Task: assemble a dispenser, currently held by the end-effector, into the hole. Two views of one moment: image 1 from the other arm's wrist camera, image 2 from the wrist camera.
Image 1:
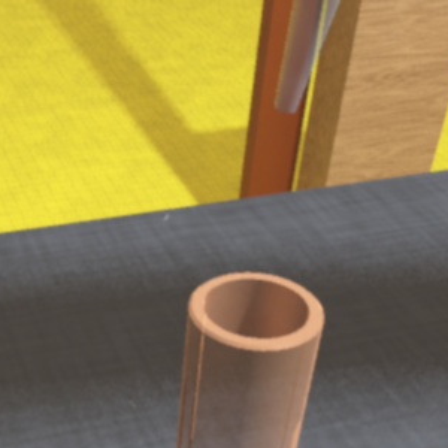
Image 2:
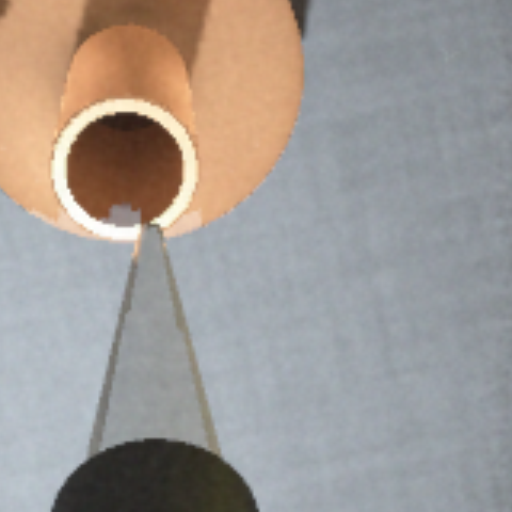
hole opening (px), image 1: (256, 307)
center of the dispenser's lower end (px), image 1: (284, 108)
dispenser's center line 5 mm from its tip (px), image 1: (298, 61)
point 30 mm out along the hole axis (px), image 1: (293, 62)
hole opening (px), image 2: (124, 169)
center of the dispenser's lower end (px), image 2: (150, 232)
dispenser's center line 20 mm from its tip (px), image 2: (151, 324)
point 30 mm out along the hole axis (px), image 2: (122, 243)
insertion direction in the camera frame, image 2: [0.02, -0.38, 0.92]
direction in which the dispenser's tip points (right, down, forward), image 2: [0.02, -0.51, 0.86]
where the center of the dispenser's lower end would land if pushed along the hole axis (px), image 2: (148, 175)
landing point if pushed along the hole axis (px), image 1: (256, 295)
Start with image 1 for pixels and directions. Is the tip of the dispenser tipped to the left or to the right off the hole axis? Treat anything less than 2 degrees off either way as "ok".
left
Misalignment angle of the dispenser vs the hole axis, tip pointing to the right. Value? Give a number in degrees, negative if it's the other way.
-8
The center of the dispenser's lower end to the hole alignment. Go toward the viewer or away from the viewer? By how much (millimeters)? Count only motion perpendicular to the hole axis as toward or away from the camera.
toward, 2.7 mm
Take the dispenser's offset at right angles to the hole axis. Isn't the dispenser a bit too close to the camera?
No
